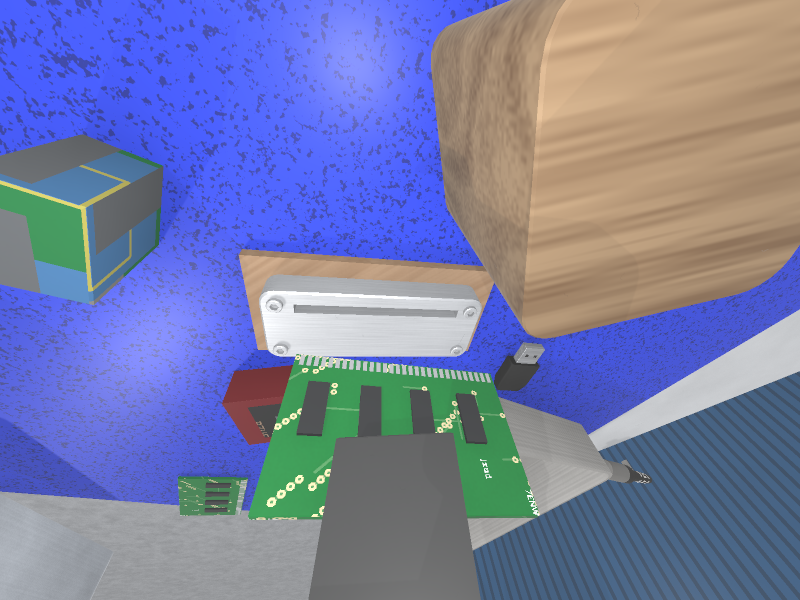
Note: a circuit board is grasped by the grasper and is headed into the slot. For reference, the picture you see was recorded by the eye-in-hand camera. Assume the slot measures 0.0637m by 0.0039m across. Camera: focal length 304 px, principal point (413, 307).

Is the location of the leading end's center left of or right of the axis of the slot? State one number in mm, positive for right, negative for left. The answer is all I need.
+4.2
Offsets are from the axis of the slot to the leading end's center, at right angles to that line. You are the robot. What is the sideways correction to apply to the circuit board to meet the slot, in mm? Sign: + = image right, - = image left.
-4.2 mm
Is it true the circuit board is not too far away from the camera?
Yes
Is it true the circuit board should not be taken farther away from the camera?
No
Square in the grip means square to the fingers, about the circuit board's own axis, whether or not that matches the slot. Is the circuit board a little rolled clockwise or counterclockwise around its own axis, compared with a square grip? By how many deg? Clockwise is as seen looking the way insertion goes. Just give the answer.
14.1° clockwise
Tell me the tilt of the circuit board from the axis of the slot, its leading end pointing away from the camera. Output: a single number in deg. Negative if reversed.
+0.6
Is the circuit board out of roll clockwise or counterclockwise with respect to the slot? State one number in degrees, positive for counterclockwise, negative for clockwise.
-4.3
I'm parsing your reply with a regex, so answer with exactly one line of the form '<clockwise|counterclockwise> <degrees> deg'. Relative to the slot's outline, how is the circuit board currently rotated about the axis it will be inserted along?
clockwise 4.3 deg
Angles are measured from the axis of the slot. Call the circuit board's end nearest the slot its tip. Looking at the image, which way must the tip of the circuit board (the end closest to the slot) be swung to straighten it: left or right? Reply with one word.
left
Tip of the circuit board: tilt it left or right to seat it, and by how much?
Left by 4.0°
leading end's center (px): (399, 365)
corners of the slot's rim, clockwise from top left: (293, 304), (458, 310), (456, 317), (294, 312)
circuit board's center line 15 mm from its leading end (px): (401, 407)
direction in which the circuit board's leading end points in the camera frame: [-0.08, -0.62, 0.78]
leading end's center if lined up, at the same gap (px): (386, 371)
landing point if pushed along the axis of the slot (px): (390, 307)
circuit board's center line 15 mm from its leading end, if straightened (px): (405, 407)
